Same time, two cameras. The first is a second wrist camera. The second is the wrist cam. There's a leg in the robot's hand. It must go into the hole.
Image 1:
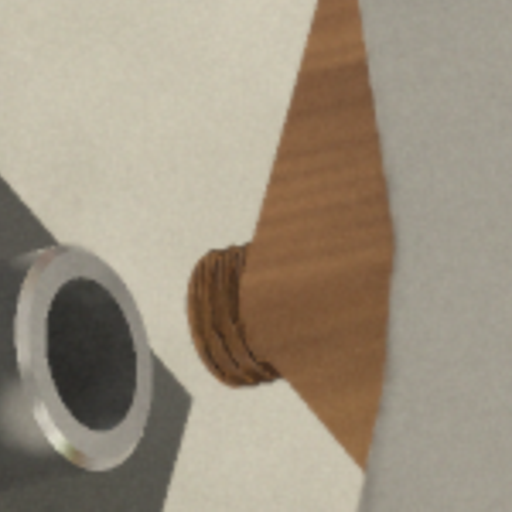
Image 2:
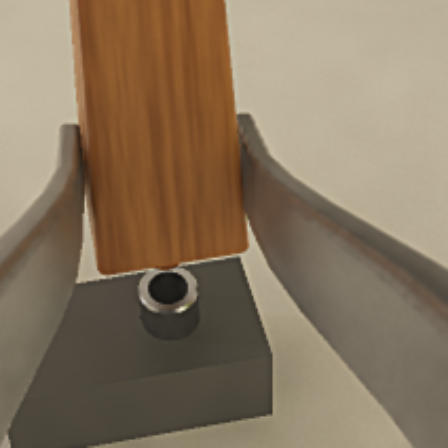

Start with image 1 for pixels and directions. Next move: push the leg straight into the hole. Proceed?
Yes. It's lined up and straight, so slide it straight in.

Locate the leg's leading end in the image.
(223, 320)

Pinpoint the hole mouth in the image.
(92, 353)

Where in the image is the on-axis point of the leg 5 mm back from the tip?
(319, 297)

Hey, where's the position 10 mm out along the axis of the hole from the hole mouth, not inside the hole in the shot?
(277, 309)

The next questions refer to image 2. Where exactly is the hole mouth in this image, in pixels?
(168, 287)

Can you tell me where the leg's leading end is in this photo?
(165, 257)

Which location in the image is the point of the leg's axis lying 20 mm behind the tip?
(157, 163)

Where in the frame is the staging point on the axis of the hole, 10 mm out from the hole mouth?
(164, 244)

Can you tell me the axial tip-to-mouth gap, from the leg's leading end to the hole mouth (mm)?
7.1

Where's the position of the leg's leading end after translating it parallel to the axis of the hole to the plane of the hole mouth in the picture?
(167, 287)

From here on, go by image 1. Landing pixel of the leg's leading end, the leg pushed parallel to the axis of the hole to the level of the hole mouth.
(92, 351)
